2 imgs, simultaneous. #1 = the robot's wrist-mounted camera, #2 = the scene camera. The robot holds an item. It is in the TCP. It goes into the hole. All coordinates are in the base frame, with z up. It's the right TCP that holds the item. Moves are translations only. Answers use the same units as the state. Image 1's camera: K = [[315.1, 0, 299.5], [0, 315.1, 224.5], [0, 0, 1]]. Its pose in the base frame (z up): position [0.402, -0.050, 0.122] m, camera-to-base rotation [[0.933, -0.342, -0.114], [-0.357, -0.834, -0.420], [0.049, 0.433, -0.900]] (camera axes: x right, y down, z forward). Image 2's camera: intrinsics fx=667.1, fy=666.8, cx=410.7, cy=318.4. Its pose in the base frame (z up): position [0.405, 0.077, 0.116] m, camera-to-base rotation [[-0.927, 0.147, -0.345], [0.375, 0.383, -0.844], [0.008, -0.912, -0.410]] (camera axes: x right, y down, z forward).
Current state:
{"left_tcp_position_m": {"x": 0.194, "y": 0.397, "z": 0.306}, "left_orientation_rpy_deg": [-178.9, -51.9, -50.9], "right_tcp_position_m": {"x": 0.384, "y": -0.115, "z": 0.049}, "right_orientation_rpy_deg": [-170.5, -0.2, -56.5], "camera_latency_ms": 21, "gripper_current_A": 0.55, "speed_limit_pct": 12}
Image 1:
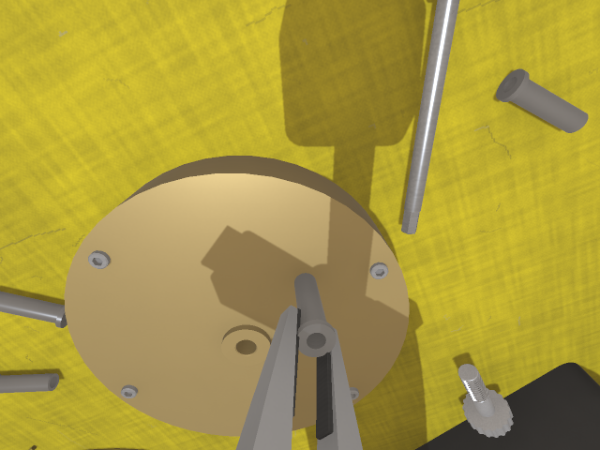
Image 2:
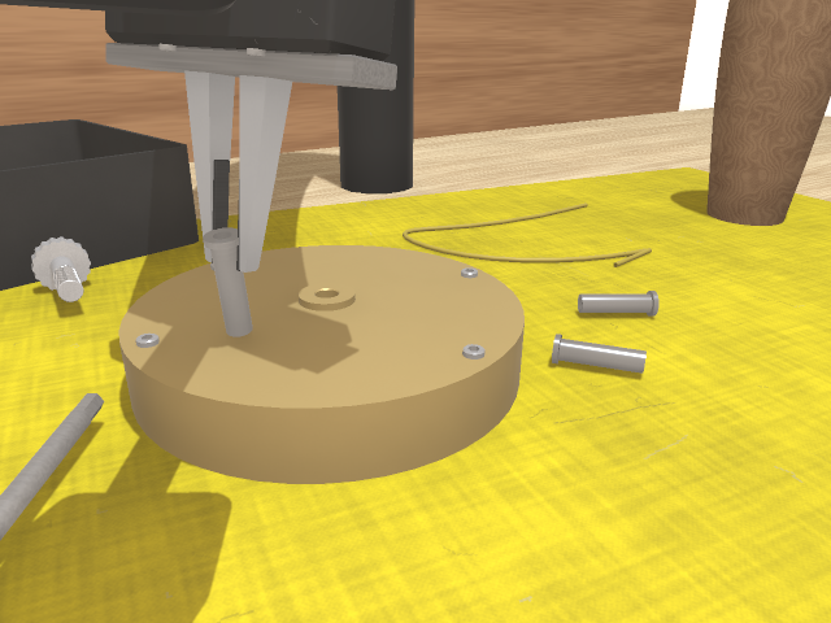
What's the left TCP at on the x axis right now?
0.194 m
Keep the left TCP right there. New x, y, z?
{"x": 0.194, "y": 0.397, "z": 0.306}
